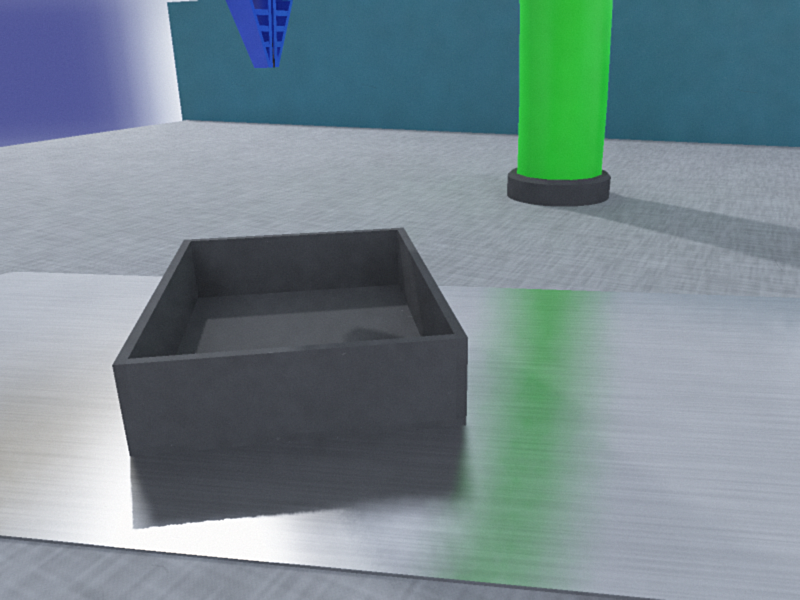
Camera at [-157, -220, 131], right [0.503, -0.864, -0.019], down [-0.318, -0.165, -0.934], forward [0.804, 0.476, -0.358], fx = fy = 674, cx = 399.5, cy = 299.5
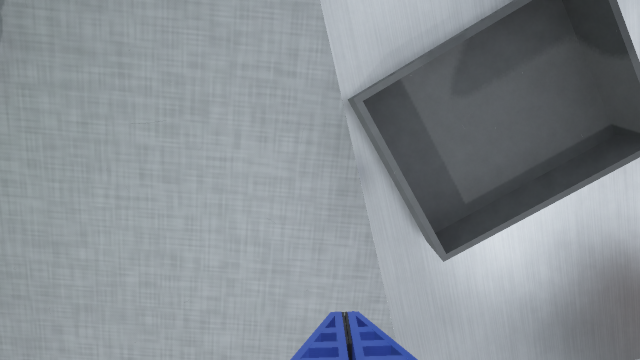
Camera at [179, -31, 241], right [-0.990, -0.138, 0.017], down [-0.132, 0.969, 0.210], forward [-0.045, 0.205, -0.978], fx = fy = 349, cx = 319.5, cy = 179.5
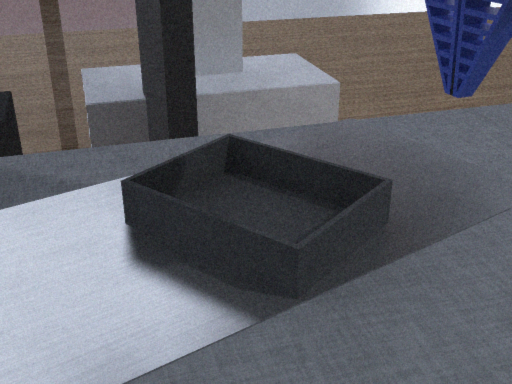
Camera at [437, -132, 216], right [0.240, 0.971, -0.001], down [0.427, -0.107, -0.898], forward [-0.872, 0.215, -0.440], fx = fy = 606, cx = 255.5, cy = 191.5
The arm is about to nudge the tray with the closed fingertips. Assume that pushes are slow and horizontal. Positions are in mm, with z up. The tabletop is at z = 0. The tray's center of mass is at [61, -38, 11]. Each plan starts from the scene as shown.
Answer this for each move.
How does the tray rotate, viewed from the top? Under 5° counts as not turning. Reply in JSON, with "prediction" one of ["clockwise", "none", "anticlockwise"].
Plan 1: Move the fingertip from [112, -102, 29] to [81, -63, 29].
{"prediction": "none"}
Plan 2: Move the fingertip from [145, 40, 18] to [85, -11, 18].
{"prediction": "none"}
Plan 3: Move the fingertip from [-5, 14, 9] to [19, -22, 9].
{"prediction": "anticlockwise"}
